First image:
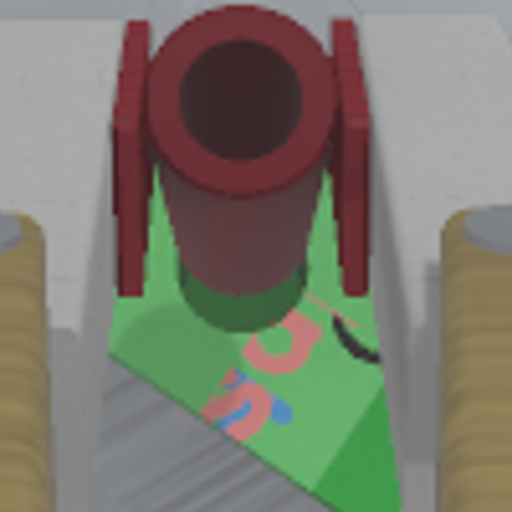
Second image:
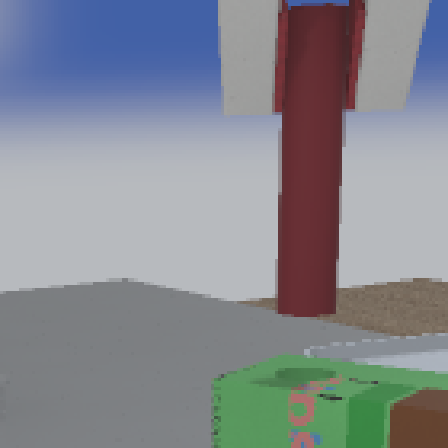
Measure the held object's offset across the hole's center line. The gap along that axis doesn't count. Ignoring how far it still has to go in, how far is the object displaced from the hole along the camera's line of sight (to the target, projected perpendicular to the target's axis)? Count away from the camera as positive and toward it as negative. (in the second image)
+2.2 mm
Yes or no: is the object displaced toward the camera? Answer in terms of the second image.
No
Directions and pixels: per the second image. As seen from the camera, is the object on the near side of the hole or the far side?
far
